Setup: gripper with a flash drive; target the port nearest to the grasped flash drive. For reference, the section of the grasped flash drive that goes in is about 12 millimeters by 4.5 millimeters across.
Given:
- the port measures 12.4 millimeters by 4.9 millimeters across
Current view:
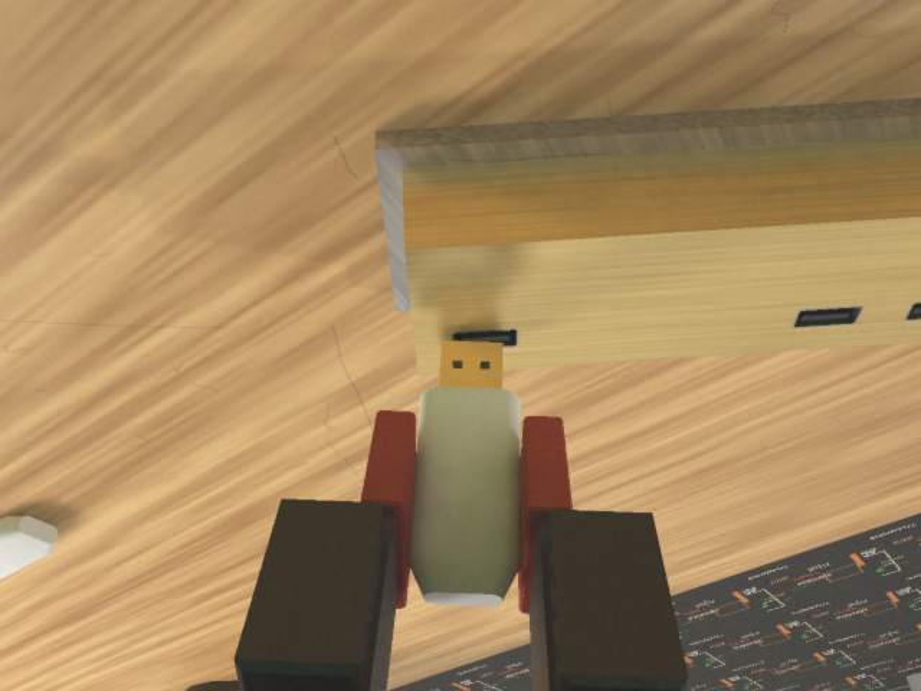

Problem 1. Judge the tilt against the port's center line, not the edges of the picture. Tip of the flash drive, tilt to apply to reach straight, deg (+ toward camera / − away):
-5°
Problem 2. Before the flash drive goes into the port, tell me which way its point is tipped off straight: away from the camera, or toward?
Toward
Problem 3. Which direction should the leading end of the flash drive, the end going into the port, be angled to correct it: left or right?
left
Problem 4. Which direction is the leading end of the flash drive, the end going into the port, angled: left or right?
right
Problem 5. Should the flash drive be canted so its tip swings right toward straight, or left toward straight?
Left
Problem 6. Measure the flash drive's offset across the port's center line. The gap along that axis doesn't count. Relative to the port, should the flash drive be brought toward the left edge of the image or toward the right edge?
It should be brought toward the right edge.
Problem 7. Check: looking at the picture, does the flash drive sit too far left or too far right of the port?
Too far left
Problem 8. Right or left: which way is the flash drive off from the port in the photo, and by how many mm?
Left, 3 mm
